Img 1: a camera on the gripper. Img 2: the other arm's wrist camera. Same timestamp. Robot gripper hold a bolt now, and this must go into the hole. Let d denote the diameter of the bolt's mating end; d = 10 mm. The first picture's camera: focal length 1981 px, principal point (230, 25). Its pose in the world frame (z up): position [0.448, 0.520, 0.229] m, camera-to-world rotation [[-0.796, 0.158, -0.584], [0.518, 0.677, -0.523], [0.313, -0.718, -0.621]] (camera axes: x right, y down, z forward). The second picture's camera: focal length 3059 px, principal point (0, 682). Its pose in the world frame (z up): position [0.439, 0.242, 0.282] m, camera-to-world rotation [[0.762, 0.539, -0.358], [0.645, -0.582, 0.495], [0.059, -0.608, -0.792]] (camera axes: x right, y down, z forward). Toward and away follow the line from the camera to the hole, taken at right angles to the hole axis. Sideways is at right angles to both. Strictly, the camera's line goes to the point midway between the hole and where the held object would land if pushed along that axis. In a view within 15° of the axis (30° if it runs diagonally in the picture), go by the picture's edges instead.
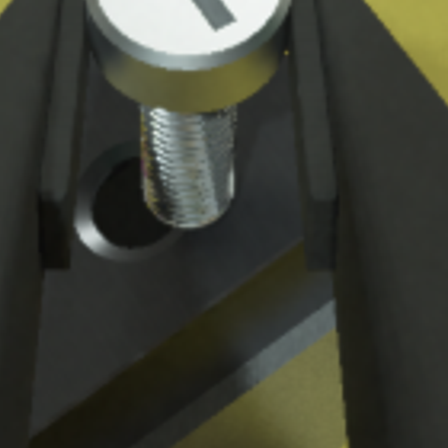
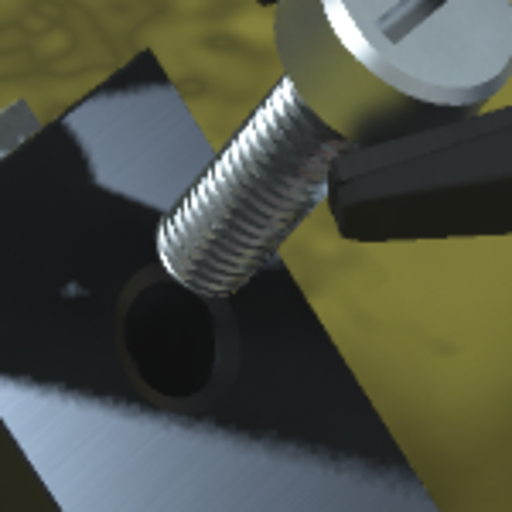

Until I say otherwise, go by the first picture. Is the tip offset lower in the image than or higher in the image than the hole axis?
lower
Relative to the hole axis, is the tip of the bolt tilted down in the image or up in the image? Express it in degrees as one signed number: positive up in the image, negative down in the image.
-6
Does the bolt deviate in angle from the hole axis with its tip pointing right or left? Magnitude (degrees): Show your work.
Tip at (188, 189)
30 mm back along its center line: (188, 38)
If it were straight, that would be at (95, 70)
The difference has a component of 88.2 px right
At about 10.09 px/mm, that's 88.2 / 10.09 = 8.7 mm
Its back end leans asin(8.7 / 30) = 17° that way, so its tip points left
So: left, 17 degrees
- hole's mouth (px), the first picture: (134, 199)
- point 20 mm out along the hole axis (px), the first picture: (72, 126)
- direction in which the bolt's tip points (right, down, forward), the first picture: [-0.02, 0.55, 0.84]
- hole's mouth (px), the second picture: (178, 337)
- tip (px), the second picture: (201, 253)
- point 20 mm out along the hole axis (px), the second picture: (311, 289)
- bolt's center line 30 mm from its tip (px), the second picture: (361, 71)
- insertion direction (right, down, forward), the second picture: [-0.54, 0.12, 0.84]
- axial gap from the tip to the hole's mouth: 3.5 mm
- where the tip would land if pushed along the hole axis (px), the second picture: (179, 261)
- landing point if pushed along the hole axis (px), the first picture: (197, 201)
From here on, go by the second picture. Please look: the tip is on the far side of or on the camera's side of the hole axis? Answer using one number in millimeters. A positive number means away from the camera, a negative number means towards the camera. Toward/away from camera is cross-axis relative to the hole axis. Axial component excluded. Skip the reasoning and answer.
+3.2
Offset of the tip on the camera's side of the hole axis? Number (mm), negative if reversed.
-3.2
